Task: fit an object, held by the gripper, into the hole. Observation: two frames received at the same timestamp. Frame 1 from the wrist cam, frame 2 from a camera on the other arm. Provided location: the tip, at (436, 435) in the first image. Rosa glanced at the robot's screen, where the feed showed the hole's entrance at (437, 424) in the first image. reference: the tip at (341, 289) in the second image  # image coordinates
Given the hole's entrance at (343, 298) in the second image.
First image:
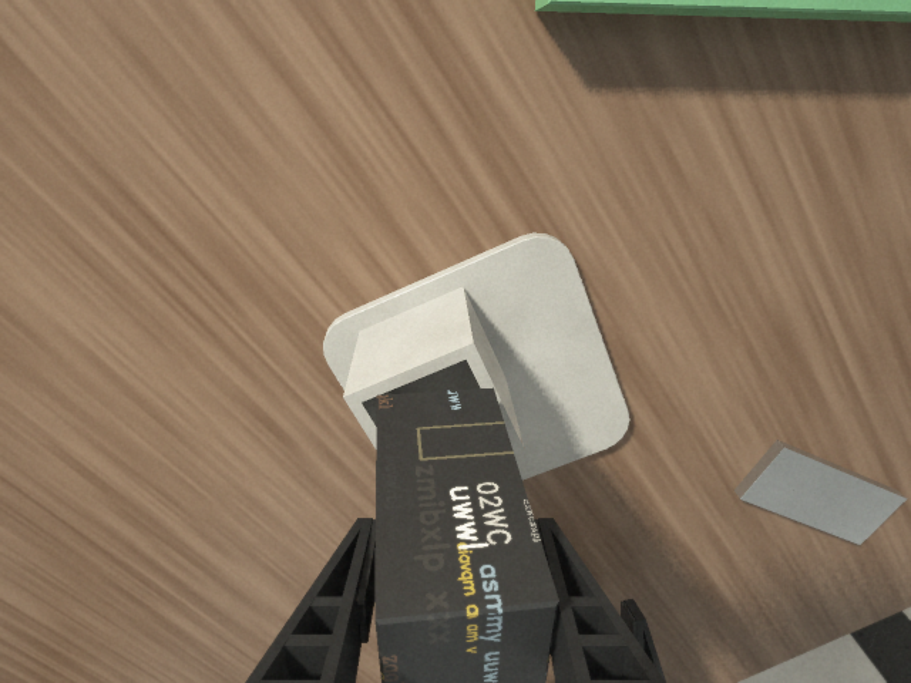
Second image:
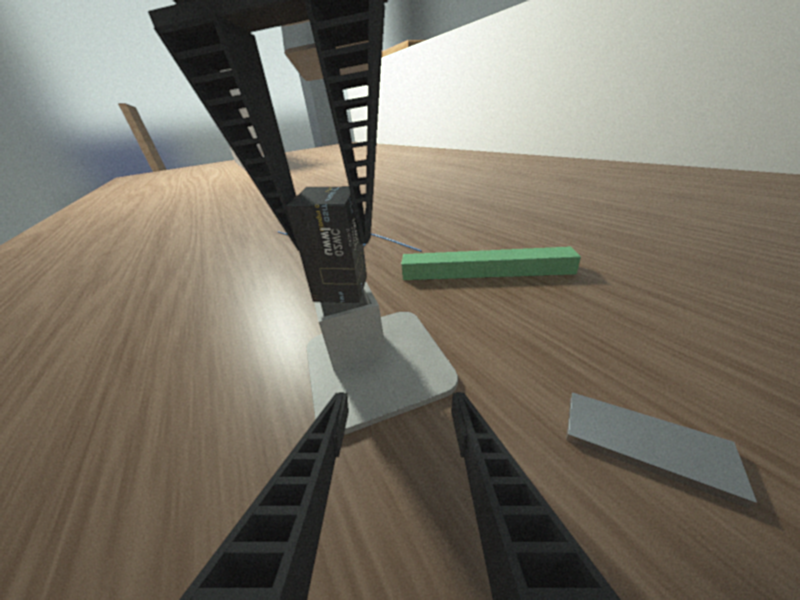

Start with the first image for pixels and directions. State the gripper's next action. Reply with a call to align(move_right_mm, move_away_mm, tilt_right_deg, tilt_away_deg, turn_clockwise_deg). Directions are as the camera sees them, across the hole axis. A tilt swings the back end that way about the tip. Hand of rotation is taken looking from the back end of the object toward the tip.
align(0.4, 0.9, -4, -4, -24)
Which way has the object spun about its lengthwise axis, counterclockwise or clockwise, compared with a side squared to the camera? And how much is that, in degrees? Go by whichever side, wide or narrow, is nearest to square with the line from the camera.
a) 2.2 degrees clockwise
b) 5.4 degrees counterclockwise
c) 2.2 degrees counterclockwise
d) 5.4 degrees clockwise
d
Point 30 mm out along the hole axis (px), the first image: (440, 503)
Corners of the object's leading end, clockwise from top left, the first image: (379, 395), (490, 388), (486, 471), (385, 479)
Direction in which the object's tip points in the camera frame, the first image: [-0.12, -0.50, 0.86]
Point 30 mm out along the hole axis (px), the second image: (333, 255)
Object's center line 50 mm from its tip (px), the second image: (326, 211)
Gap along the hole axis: 0.006 m
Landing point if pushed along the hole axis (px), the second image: (343, 297)
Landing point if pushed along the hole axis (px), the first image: (435, 422)
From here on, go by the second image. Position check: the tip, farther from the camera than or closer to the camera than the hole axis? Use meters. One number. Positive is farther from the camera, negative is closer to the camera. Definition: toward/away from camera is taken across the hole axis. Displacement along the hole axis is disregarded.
0.001
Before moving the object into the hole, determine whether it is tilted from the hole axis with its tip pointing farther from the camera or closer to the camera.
Farther
